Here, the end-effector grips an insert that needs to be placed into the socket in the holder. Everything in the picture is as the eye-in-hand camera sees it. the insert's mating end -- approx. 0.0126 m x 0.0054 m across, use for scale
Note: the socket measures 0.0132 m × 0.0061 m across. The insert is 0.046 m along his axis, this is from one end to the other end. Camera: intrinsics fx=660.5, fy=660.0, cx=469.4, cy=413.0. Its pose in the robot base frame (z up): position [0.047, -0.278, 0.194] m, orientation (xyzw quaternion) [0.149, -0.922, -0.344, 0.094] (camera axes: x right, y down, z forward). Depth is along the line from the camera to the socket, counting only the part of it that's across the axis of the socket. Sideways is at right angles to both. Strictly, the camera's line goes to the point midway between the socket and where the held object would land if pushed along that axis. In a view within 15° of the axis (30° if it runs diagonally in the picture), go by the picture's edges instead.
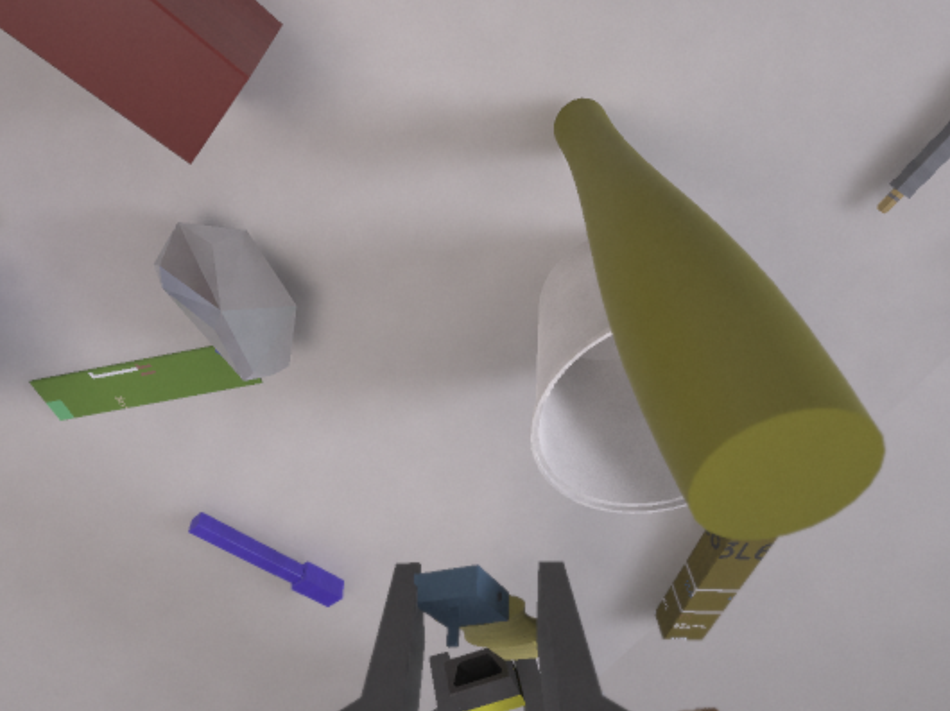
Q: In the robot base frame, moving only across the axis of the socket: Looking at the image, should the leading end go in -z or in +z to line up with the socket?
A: +z
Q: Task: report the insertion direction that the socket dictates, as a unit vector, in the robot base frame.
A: [-0.56, 0.82, -0.12]
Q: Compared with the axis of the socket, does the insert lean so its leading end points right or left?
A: right
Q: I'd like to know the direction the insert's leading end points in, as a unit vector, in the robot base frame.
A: [-0.73, 0.67, -0.13]
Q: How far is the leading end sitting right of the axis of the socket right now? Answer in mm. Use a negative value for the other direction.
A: 14
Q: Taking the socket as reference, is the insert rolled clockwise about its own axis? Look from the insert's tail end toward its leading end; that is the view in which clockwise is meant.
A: yes
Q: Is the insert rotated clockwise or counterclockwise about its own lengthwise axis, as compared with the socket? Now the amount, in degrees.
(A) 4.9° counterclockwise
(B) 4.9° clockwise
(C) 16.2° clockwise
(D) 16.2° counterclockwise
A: C
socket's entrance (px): [476, 668]
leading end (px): [527, 648]
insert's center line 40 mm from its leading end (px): [457, 594]
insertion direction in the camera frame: [0.24, 0.63, 0.74]
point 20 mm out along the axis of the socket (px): [456, 640]
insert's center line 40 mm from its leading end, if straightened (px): [495, 580]
